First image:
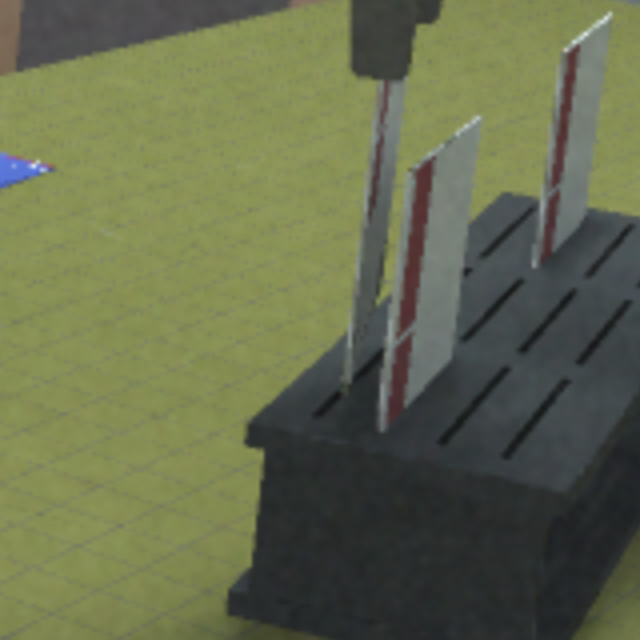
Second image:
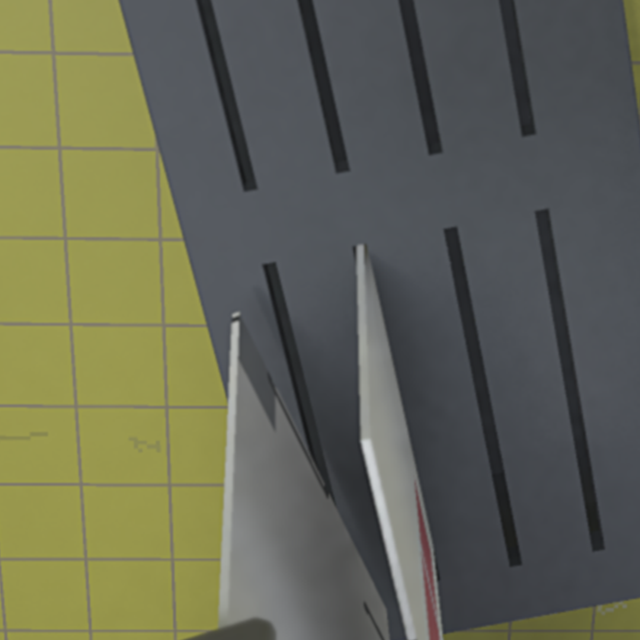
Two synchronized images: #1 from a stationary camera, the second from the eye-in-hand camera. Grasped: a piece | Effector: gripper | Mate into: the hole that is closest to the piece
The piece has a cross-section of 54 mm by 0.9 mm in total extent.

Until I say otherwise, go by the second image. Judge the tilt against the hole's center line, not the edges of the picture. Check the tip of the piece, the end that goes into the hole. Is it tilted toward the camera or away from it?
Toward the camera

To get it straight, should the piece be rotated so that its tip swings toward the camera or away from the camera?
Away from the camera

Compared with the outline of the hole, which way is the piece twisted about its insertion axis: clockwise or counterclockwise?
It's twisted counterclockwise.

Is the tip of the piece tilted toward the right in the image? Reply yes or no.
no

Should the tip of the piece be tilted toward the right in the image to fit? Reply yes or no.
yes
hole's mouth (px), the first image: (355, 378)
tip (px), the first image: (362, 338)
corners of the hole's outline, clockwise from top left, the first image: (310, 416), (387, 342), (396, 344), (320, 418)
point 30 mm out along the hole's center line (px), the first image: (372, 235)
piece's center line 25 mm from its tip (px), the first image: (375, 223)
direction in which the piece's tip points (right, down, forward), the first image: [-0.09, 0.94, 0.32]
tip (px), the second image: (314, 470)
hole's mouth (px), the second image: (312, 438)
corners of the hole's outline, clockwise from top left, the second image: (262, 267), (276, 264), (357, 593), (344, 595)
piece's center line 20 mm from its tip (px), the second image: (319, 569)
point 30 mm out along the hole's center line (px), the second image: (307, 561)
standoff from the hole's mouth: 9 mm
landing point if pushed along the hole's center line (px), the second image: (315, 438)
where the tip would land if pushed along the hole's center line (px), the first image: (357, 379)
